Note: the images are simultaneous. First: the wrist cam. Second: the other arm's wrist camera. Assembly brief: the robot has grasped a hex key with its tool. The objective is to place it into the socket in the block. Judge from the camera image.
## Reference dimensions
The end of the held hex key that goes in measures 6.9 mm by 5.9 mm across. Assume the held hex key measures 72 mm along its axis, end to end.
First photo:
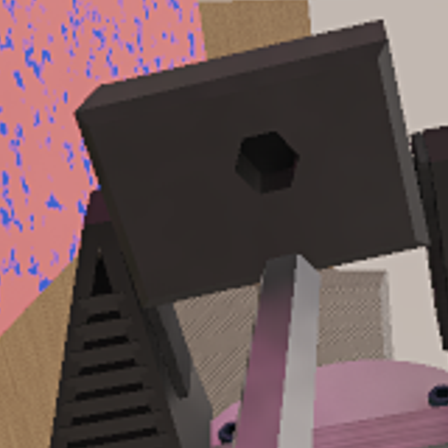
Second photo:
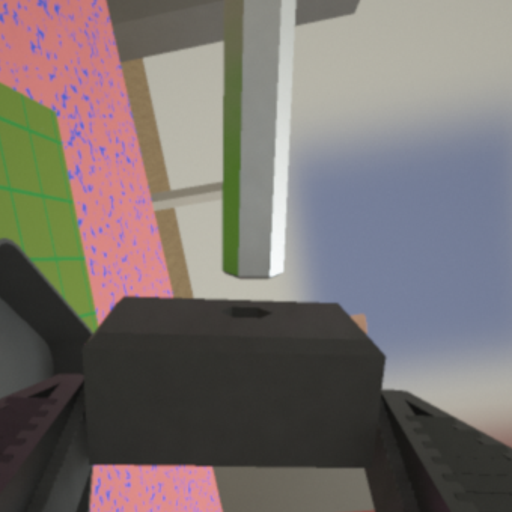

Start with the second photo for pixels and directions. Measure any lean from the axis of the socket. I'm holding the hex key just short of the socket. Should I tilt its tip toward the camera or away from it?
Toward the camera.
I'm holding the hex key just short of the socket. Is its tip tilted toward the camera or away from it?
Away from the camera.
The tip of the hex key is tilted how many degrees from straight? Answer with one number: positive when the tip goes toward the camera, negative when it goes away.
-2°
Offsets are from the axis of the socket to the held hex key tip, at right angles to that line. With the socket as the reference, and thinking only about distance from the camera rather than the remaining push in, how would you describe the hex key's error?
Closer to the camera than the target
